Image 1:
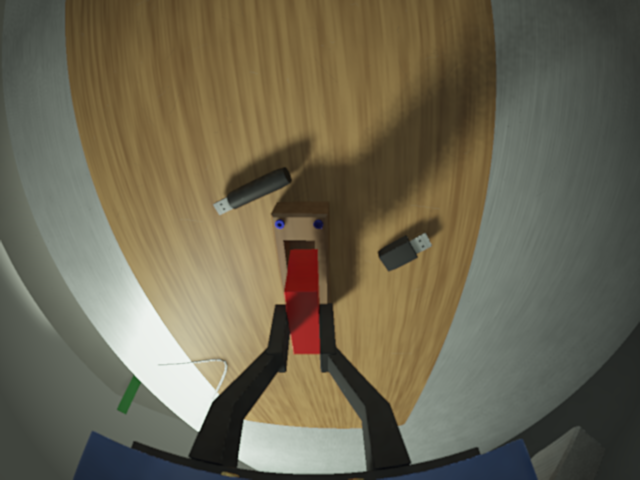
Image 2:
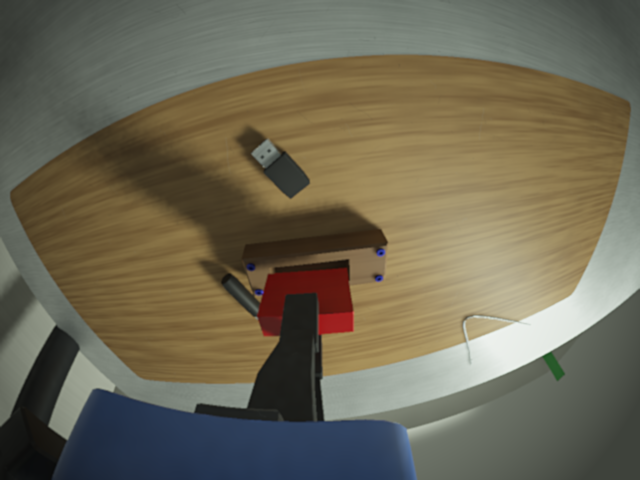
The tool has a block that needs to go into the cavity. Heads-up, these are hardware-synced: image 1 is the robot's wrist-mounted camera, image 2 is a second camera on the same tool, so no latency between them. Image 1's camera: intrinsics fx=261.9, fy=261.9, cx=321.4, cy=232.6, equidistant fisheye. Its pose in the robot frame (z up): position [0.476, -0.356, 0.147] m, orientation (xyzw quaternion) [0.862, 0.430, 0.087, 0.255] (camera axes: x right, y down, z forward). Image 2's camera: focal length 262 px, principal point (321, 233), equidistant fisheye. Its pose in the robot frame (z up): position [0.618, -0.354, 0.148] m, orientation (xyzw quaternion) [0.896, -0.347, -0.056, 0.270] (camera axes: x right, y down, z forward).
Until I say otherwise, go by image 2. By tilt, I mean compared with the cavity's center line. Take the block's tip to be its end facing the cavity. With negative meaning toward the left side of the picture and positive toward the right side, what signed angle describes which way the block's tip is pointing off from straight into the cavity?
+4.1°
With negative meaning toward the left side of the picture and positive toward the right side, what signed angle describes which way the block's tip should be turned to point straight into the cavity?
-4.1°
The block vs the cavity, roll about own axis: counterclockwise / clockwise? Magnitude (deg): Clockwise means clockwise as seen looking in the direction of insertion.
0.0°
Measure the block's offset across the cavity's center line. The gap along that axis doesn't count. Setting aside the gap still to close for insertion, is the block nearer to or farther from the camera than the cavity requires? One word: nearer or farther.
nearer
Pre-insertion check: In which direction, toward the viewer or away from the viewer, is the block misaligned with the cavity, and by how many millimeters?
Toward the viewer, 4 mm
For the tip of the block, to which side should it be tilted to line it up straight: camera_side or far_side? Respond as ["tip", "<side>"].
["tip", "camera_side"]
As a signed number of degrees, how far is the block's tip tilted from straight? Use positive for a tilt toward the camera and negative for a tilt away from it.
-4.7°
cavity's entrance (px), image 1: (301, 273)
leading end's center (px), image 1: (306, 282)
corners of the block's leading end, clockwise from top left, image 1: (290, 249), (317, 248), (320, 310), (297, 310)
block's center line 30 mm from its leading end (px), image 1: (304, 317)
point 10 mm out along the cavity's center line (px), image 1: (299, 283)
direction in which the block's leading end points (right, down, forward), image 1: [-0.01, -0.45, 0.89]
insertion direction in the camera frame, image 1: [0.07, -0.51, 0.86]
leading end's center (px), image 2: (308, 281)
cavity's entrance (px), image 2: (310, 274)
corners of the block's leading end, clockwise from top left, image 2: (267, 273), (346, 267), (347, 287), (272, 292)
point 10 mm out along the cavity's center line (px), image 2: (311, 285)
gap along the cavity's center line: 11 mm
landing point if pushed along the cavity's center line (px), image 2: (307, 270)
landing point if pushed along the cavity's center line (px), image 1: (308, 271)
